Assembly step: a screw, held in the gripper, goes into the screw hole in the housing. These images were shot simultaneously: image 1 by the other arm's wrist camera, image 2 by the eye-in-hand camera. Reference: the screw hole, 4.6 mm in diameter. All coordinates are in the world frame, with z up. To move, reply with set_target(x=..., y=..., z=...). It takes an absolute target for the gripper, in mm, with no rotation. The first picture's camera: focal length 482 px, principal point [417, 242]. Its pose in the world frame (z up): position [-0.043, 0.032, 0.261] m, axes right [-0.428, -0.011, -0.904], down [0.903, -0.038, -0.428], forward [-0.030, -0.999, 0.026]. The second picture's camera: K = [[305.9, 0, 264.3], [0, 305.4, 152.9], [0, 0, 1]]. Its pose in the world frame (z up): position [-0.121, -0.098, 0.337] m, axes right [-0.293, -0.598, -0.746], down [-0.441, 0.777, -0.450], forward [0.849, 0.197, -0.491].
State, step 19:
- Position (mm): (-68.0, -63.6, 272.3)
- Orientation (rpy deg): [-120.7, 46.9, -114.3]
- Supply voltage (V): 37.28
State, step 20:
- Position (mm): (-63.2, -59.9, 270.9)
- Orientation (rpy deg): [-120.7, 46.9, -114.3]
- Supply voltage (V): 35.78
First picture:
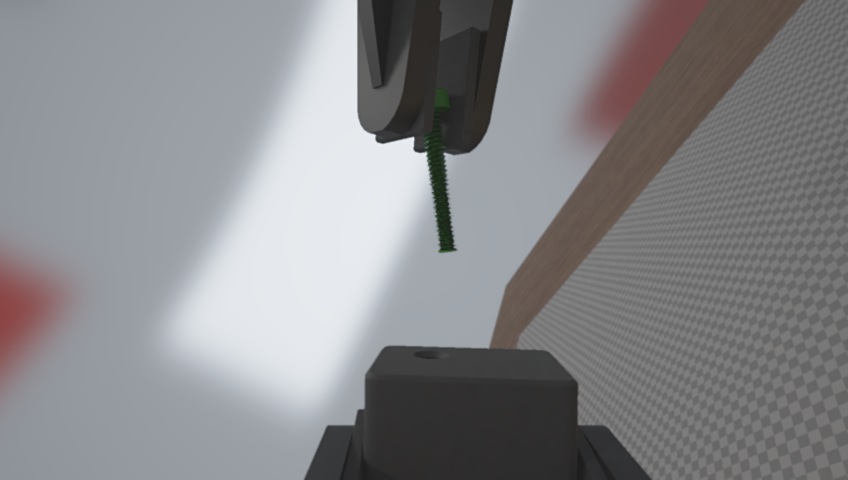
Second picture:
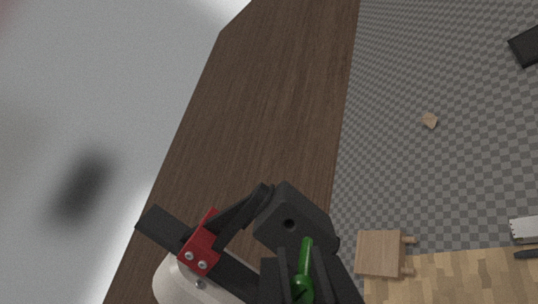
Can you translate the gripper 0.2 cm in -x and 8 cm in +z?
set_target(x=-65.2, y=-59.9, z=350.9)
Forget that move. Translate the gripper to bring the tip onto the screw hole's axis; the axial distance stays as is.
set_target(x=-61.8, y=-53.7, z=273.6)
